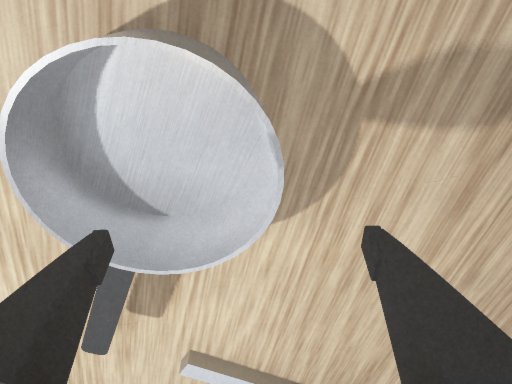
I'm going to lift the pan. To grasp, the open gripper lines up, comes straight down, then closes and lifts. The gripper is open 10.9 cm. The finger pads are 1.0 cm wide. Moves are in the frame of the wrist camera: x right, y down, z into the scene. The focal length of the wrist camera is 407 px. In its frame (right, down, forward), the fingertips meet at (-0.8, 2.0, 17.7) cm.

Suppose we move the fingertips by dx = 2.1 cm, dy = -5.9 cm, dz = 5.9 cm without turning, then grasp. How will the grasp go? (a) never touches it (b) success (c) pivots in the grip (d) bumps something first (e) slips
c

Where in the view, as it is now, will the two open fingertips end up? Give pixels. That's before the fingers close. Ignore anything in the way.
(184, 125) and (372, 122)

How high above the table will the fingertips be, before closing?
2.9 cm
